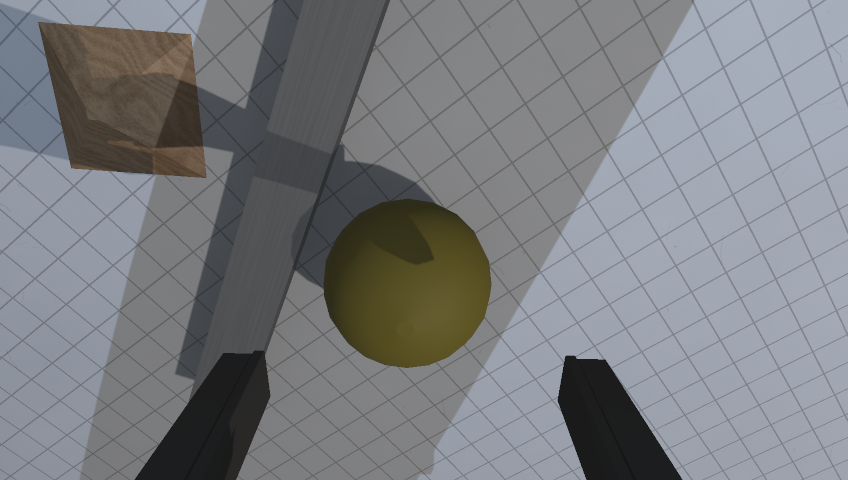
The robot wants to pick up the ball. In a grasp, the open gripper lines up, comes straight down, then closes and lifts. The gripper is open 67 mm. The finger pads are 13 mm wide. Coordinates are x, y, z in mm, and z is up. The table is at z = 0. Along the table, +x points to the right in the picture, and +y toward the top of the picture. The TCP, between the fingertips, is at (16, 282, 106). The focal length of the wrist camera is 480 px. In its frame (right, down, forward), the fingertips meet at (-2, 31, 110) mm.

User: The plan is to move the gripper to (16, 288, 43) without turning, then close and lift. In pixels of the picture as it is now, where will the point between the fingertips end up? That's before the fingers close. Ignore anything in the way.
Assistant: (415, 240)

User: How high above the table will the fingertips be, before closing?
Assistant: 43 mm

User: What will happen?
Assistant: It slips out as the fingers close.
